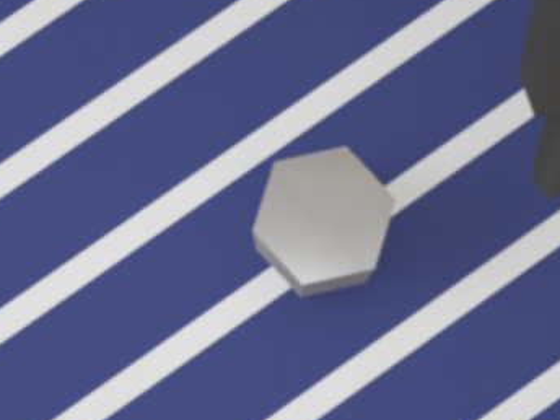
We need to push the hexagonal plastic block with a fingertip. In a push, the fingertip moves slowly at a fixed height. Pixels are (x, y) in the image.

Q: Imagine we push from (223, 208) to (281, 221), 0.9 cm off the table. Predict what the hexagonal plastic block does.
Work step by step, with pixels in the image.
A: In the image, it goes mostly right.
The center of mass is at (322, 225). Projected to the push's height, it's at (321, 231).
The push's line passes through the center of mass.
Pushing right, through the center of mass, slides it with almost no turn.
Answer: It slides along with almost no turn.
